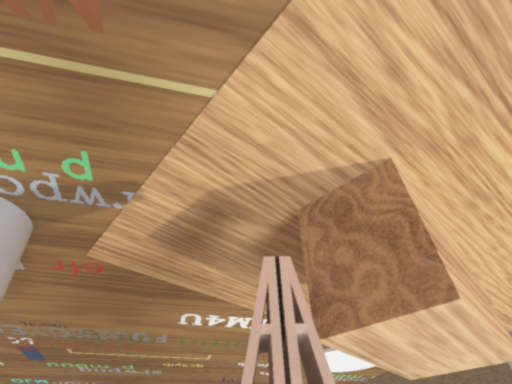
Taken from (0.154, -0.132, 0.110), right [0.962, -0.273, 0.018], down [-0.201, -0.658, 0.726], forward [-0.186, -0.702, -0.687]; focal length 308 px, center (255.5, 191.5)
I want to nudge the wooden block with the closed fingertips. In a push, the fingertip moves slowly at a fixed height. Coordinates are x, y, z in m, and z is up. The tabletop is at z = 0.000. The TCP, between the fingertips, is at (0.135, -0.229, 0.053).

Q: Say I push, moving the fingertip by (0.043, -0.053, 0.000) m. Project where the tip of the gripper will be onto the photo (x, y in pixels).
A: (394, 308)

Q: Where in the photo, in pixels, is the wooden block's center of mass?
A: (401, 279)

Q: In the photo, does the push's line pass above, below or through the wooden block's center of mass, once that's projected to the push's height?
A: Through it

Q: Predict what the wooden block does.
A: It slides along with almost no turn.
